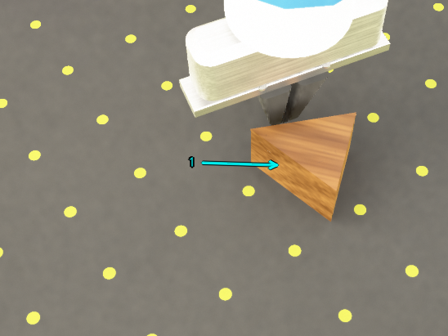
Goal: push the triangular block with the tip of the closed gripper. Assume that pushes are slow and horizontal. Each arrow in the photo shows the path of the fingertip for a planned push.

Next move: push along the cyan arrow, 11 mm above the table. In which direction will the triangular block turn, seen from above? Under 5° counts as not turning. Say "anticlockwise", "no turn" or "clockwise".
clockwise
